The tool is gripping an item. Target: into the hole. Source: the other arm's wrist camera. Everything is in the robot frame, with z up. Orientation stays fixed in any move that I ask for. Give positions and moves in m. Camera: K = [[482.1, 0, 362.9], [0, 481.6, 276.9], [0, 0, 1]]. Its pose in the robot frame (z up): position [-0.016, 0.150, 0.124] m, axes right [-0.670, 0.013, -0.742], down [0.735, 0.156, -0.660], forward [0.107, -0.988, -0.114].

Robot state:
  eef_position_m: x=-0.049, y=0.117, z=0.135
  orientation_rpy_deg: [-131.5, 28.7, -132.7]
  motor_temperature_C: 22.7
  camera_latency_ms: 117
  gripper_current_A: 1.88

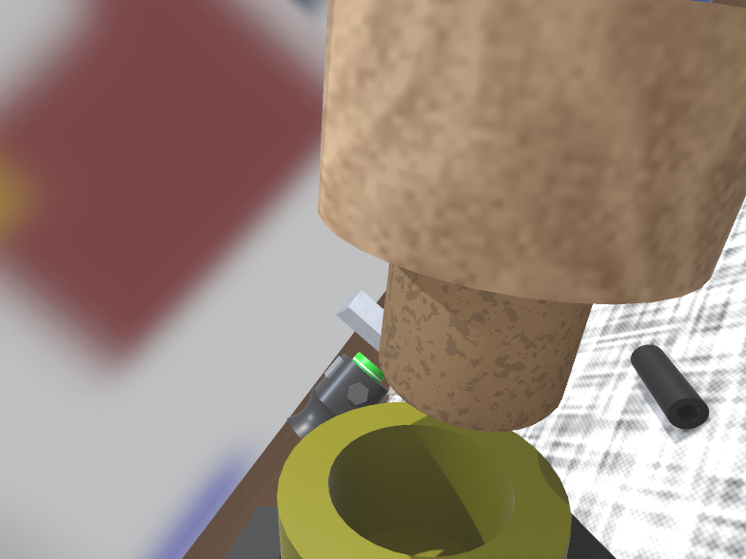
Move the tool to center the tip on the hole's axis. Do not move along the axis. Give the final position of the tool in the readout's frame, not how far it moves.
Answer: x=-0.046, y=0.119, z=0.138

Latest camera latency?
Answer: 117 ms
